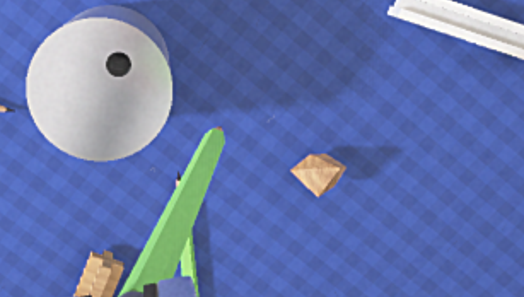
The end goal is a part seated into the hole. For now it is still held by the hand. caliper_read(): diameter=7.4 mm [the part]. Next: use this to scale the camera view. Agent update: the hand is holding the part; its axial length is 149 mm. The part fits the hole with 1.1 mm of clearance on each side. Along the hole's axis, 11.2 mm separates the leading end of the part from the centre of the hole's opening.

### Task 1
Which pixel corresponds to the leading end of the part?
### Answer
(220, 126)
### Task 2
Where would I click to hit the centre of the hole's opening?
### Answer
(118, 64)
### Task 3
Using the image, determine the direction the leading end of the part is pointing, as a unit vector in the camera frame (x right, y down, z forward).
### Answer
[0.20, -0.19, 0.96]
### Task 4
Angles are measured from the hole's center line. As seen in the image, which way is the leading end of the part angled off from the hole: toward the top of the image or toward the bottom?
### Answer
bottom
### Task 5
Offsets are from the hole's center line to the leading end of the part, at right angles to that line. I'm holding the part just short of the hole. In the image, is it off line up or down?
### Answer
down
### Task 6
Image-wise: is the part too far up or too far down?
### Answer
Too far down
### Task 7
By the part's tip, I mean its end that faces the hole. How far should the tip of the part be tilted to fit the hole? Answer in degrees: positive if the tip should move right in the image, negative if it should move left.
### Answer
-11.6°
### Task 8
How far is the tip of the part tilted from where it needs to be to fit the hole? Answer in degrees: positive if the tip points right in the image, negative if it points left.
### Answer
+11.6°
